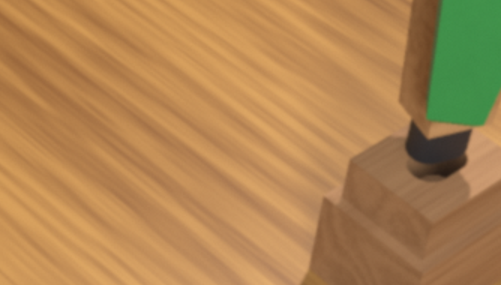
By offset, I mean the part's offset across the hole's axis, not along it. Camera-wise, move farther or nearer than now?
Nearer

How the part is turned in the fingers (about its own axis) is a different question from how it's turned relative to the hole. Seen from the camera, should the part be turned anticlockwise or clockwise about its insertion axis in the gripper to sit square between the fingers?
Clockwise

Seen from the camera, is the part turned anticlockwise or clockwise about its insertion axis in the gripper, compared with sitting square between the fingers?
Anticlockwise

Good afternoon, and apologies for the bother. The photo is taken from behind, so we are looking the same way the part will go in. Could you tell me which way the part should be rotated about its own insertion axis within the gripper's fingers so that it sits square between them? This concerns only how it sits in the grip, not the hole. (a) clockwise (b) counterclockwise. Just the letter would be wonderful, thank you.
a

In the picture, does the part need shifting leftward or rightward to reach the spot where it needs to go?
It needs shifting rightward.

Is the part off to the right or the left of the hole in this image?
The left

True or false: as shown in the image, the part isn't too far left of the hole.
False

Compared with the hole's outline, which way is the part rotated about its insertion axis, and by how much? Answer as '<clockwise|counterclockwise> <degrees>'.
clockwise 19

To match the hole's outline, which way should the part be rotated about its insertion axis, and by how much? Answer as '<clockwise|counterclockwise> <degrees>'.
counterclockwise 19

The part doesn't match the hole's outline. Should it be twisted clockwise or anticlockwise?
anticlockwise
